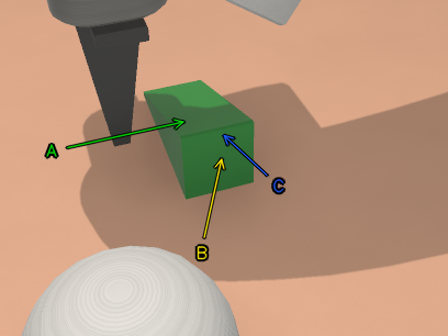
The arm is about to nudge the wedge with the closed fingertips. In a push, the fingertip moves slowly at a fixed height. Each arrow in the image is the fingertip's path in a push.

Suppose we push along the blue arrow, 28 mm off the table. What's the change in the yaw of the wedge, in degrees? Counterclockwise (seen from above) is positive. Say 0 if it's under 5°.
0
